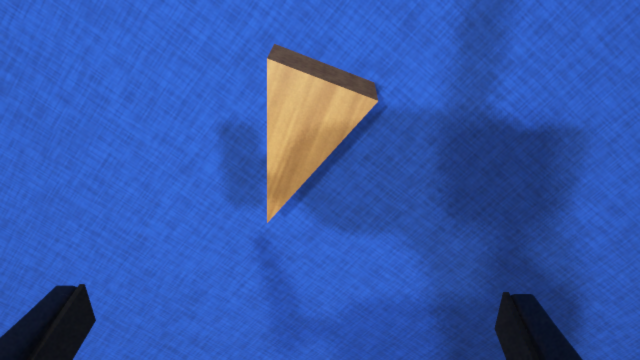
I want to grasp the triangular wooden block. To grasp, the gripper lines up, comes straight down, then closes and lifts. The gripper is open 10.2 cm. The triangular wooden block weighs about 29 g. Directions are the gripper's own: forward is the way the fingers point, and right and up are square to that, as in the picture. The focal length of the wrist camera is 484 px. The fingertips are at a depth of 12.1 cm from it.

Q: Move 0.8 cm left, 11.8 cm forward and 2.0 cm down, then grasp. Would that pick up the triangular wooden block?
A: Yes

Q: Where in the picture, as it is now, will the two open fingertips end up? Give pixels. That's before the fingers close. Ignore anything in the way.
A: [192, 161] and [403, 164]

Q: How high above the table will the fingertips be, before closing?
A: 1.2 cm

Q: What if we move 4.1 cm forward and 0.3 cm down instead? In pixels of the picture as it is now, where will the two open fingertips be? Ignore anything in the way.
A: [148, 221] and [459, 225]

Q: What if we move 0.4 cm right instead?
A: [108, 302] and [516, 310]
